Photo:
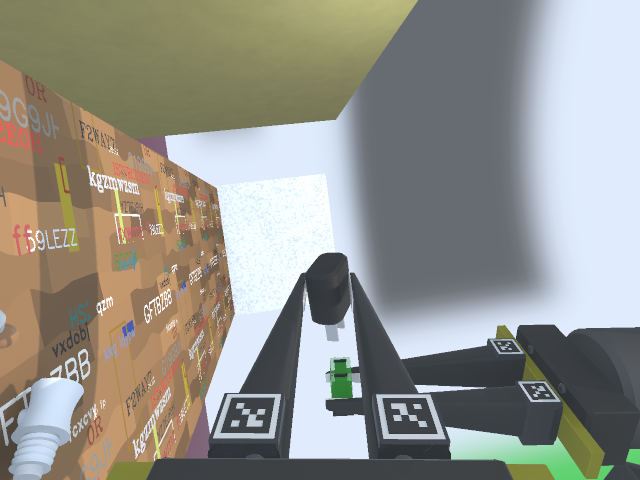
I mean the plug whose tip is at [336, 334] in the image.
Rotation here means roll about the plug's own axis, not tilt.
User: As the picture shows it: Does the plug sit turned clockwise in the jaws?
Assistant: yes
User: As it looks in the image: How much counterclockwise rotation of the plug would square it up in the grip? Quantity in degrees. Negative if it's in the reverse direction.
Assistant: 18
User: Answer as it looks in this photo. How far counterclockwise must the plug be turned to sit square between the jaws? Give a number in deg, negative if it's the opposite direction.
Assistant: 18
